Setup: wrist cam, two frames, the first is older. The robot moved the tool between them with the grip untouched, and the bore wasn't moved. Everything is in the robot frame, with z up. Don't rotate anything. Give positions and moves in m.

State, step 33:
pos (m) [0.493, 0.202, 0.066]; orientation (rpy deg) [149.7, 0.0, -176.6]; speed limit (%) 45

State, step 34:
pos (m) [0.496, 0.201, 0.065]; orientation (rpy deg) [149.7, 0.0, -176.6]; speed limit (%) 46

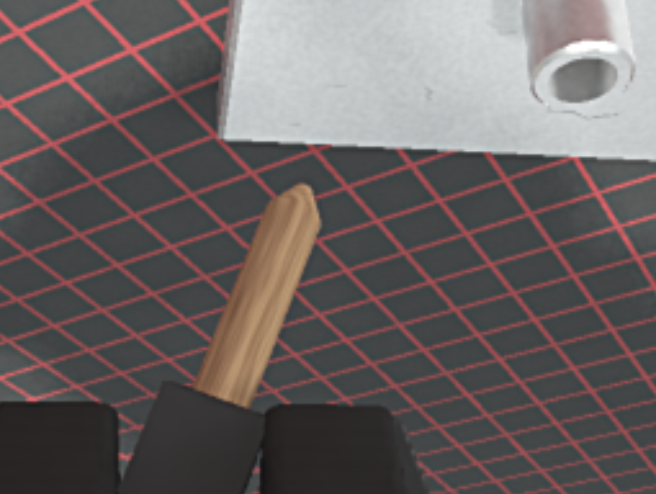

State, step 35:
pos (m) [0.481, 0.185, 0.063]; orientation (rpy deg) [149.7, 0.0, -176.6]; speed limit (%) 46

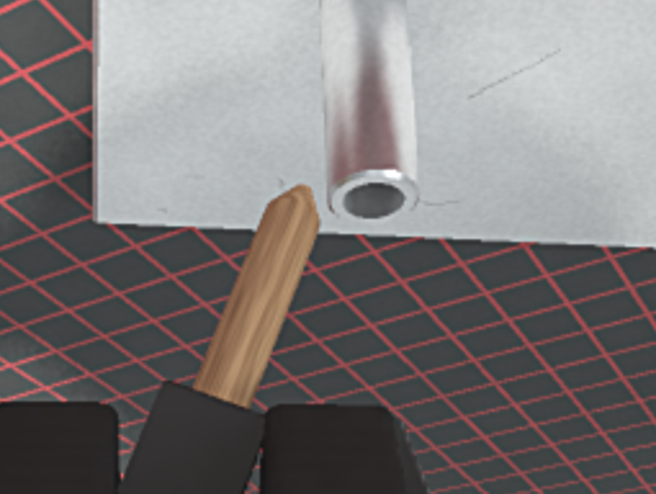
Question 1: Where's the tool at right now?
[0.481, 0.185, 0.063]
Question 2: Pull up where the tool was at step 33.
[0.493, 0.202, 0.066]
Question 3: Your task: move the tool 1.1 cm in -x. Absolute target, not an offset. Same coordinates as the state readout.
[0.470, 0.185, 0.063]
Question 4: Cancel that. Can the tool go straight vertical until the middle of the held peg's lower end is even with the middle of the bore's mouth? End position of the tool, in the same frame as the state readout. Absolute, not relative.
[0.481, 0.185, 0.063]
